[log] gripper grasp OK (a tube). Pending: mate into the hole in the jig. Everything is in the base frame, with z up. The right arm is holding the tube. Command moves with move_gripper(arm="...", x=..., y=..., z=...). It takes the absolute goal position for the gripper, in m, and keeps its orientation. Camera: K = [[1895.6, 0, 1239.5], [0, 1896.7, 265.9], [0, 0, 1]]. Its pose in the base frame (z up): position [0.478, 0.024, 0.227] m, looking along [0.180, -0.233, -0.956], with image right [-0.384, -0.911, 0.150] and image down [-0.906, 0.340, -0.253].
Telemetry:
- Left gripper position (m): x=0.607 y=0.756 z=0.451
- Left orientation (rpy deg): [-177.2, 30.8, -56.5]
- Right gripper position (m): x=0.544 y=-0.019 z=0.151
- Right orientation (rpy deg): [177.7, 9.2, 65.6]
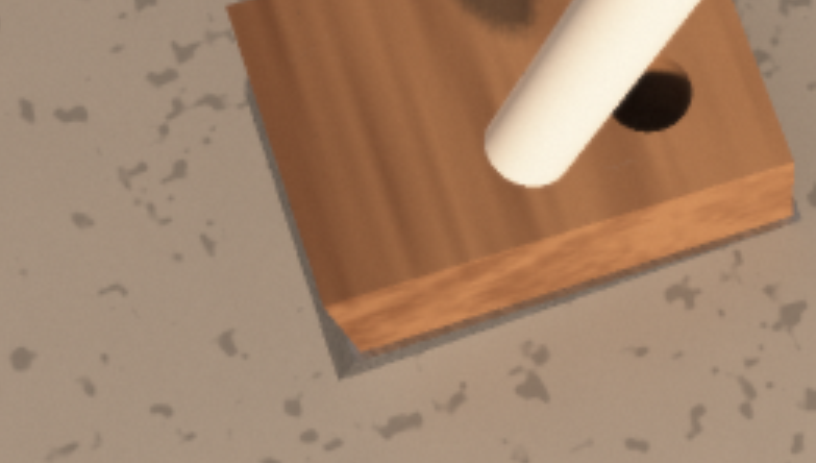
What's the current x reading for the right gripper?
0.544
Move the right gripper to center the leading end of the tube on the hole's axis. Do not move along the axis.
move_gripper(arm="right", x=0.551, y=-0.033, z=0.150)
